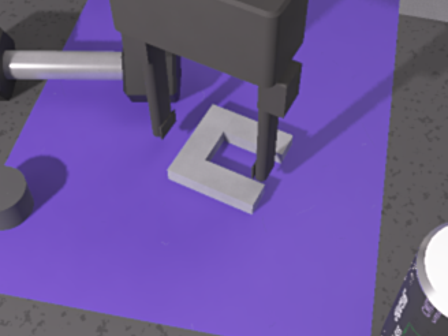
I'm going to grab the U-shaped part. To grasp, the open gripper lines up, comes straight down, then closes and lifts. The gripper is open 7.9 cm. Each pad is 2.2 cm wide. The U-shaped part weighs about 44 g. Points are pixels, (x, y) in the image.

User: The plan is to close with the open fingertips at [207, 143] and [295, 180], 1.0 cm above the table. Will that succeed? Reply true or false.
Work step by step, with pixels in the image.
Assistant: Way in: a finger hits the U-shaped part at [200, 150].
Answer: false
